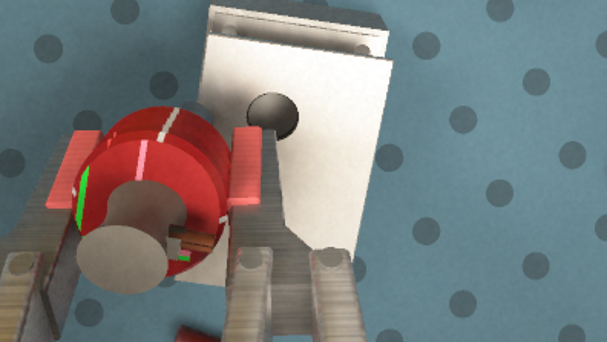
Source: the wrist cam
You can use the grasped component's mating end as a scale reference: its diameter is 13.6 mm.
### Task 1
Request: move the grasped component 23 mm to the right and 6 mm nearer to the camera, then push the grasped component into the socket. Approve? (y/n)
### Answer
No. Tilt the grasped component's back end 3 degrees to the right and 5 degrees further from the camera, pivoting on its leading end. Then make that move, and guide it straight in.

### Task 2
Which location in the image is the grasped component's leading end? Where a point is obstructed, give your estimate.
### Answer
(190, 123)

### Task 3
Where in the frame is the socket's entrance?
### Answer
(272, 117)

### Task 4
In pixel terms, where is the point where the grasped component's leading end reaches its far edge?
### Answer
(186, 145)

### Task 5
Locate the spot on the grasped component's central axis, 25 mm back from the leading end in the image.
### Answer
(171, 160)

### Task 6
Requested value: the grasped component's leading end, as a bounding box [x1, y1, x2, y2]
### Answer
[167, 101, 212, 145]

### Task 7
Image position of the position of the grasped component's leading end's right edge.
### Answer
(212, 127)

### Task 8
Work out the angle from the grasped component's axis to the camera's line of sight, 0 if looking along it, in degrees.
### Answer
23

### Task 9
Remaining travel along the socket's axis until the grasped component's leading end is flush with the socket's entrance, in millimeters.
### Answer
1 mm

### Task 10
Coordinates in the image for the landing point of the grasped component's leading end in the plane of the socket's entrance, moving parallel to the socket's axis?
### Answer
(190, 122)

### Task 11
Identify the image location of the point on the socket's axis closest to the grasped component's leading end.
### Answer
(272, 118)

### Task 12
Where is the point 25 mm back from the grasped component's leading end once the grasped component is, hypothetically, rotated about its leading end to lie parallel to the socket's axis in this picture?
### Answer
(176, 168)
